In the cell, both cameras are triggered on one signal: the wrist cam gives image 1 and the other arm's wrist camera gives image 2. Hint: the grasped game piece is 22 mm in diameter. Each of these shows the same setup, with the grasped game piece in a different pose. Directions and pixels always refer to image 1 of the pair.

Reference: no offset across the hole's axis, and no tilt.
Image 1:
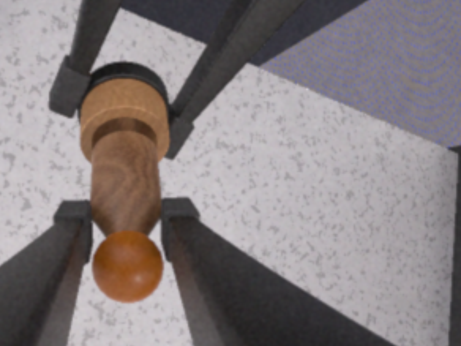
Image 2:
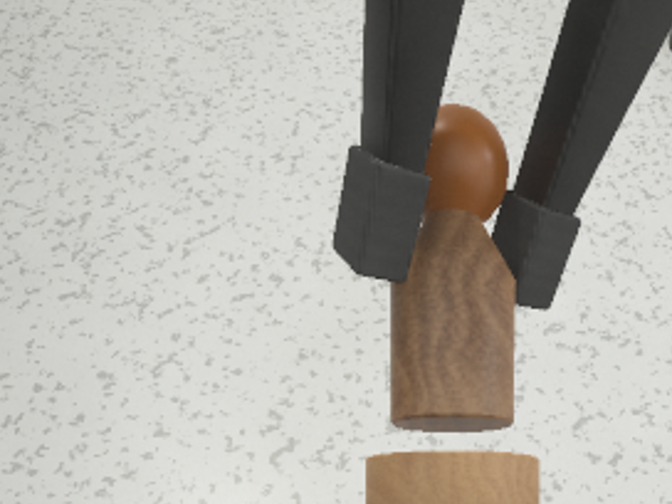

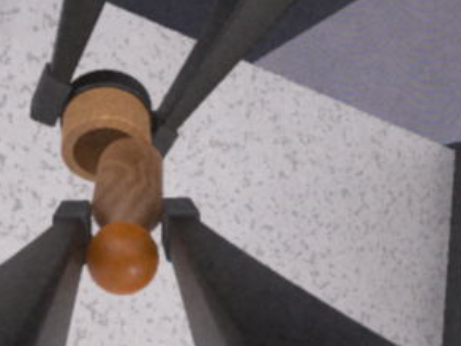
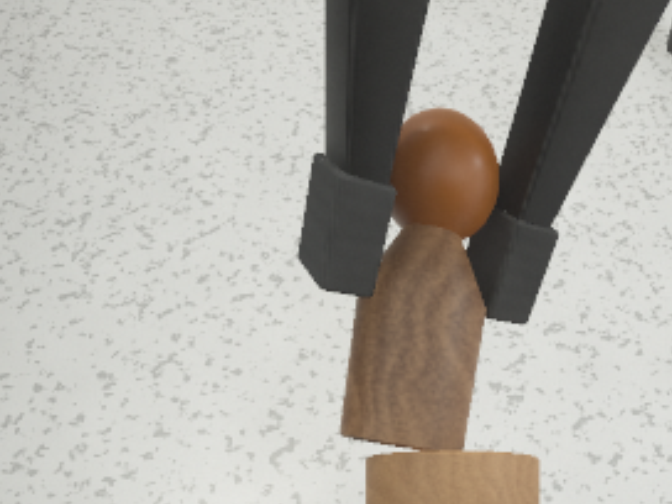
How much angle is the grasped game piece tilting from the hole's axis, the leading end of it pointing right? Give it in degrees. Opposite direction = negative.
5
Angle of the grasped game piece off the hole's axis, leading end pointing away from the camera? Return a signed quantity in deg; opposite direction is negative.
11
